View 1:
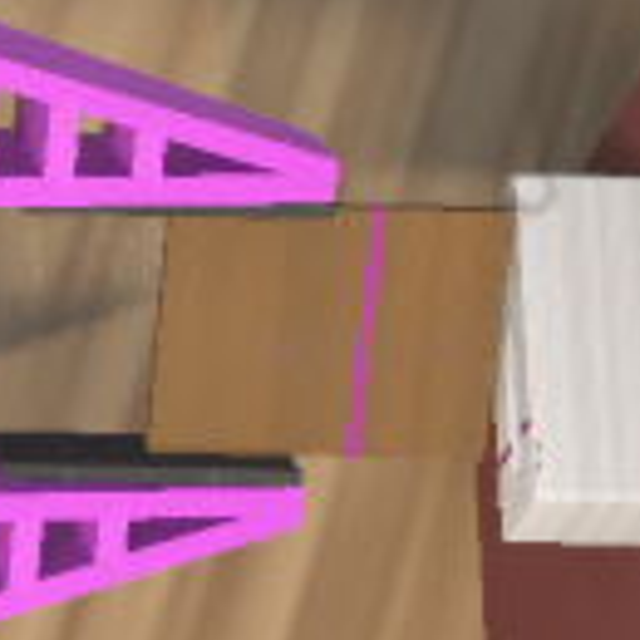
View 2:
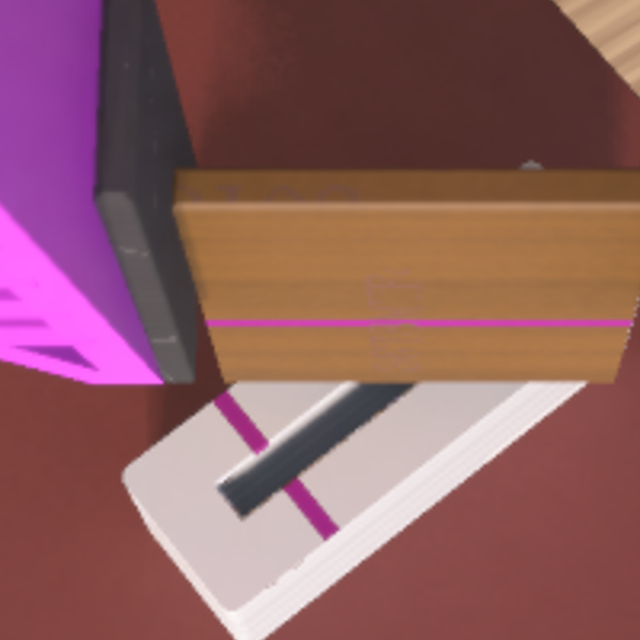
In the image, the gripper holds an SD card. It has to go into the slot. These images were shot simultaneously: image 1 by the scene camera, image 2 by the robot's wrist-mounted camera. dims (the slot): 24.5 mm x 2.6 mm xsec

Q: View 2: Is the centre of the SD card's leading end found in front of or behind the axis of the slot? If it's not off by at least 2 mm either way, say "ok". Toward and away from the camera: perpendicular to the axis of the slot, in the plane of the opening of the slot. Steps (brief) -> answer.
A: View 2: leading end at (419, 367), slot at (385, 380)
View 1: leading end at (497, 334), slot at (509, 357)
Let g be the gap along the axis, d the offset away from view 2's camera, and s the offset to the right in view 2
s ≈ 2.1 mm
In view 2 it looks 0.7 mm out along the axis: 0.27 g + 0.96 d - 0.03 s = 0.7
In view 1 it looks 1.2 mm out along the axis: 0.97 g + 0.25 d - 0.06 s = 1.2
Solving: g = 1.3 mm, d = 0.4 mm
Answer: ok
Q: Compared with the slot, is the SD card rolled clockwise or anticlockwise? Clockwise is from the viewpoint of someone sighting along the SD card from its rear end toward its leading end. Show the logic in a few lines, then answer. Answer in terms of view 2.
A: Across its leading end, its midline runs from (225, 367) to (613, 367)
Matched to the slot, that would run from (266, 486) to (567, 252)
So it's rolled about 39° clockwise
Answer: clockwise
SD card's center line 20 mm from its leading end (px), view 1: (284, 329)
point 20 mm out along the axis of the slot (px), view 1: (296, 352)
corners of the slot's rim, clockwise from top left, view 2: (217, 484), (523, 248), (549, 278), (242, 516)
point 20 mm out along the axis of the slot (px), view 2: (380, 281)
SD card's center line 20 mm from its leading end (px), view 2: (419, 265)
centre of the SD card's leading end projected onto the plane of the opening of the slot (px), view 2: (419, 372)
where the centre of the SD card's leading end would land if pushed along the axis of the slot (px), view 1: (510, 334)
